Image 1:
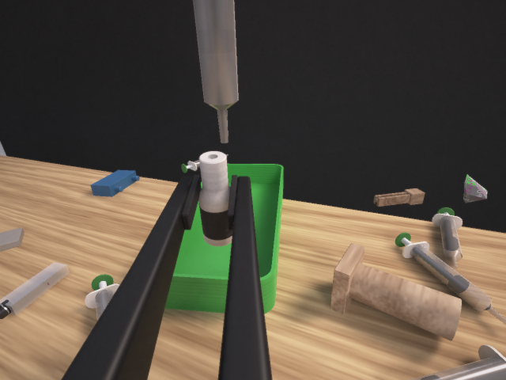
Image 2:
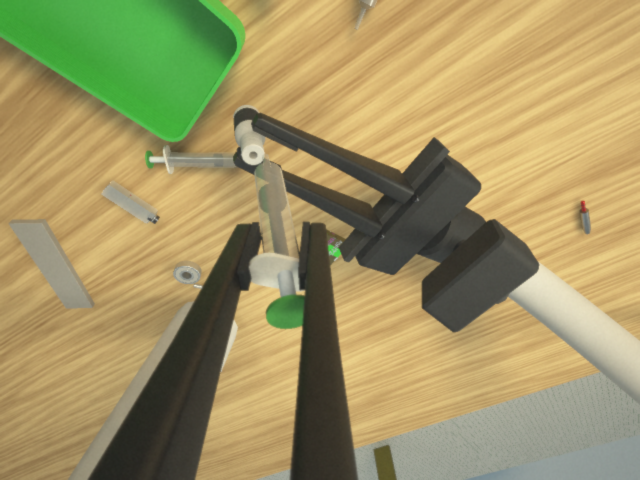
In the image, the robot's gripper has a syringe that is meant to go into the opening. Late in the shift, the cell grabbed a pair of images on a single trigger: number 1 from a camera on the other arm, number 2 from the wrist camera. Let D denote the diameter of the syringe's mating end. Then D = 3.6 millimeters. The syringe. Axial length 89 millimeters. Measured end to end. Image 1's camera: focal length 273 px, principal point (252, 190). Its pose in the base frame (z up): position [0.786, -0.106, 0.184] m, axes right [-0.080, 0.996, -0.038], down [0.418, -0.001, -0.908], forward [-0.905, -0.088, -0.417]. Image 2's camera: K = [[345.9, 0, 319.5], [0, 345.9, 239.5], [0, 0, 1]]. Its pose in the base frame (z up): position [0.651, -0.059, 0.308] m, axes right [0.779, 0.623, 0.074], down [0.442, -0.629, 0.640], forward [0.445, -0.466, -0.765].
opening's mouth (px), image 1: (212, 156)
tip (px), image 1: (224, 141)
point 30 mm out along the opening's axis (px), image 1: (205, 77)
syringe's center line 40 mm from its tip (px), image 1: (214, 16)
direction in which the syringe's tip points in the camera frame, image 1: [0.02, 0.84, 0.53]
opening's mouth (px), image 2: (253, 155)
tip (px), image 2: (265, 156)
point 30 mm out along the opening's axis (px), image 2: (258, 190)
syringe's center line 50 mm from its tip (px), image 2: (276, 225)
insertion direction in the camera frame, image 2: [-0.22, -0.67, 0.71]
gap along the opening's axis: 7.5 mm
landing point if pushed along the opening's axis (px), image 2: (263, 148)
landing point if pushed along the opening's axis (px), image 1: (225, 159)

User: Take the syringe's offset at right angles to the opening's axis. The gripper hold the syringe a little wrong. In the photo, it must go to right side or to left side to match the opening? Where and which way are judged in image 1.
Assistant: Left side

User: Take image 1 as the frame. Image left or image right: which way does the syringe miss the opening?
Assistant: Image right

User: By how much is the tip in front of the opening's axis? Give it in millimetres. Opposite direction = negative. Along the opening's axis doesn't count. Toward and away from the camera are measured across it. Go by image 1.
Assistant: 3.5

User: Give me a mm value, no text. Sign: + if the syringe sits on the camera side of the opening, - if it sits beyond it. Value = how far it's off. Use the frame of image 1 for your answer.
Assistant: 3.5

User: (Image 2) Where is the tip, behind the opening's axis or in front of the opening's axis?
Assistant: in front

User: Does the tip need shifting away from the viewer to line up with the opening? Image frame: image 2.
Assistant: yes

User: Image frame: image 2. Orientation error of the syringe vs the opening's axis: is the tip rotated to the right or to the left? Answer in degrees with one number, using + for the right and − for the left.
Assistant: 1.2

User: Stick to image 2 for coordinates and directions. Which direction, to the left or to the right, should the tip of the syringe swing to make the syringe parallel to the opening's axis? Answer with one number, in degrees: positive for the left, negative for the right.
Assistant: 1.2
